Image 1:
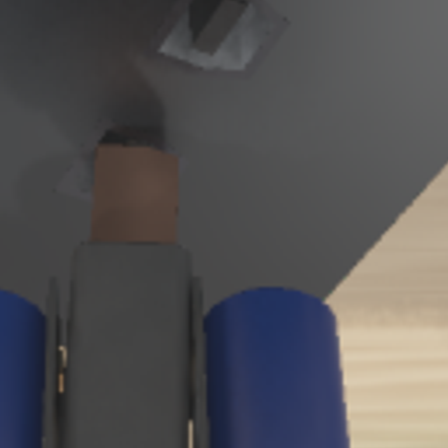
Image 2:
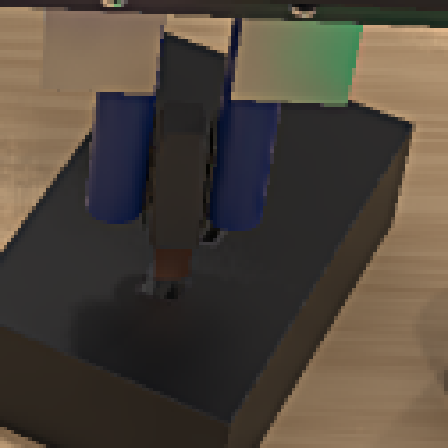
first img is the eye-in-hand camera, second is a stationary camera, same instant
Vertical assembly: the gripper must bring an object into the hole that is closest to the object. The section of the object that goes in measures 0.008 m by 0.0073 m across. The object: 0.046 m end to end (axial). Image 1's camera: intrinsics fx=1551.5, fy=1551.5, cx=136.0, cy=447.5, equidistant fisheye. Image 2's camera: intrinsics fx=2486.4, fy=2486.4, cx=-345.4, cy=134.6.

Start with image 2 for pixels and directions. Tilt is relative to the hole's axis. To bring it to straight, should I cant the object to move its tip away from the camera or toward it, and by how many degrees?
Tip toward the camera, 4°
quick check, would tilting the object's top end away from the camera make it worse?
no
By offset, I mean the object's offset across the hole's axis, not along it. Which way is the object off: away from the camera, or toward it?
away
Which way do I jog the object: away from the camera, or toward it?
toward
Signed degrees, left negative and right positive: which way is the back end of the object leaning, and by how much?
-2°
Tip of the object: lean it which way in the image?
Left
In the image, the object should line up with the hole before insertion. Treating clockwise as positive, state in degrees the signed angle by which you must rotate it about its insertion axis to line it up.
+26°
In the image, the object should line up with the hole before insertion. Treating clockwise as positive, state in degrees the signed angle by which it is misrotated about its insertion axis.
-26°
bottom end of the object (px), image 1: [137, 174]
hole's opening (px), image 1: [125, 170]
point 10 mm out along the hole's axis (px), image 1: [125, 250]
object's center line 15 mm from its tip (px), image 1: [131, 307]
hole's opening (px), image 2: [164, 284]
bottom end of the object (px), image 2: [171, 265]
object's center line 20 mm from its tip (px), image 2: [176, 203]
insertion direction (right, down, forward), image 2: [0.06, 0.70, 0.71]
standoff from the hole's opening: 3 mm
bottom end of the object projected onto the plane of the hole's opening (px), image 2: [170, 275]
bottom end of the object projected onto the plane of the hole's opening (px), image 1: [137, 150]
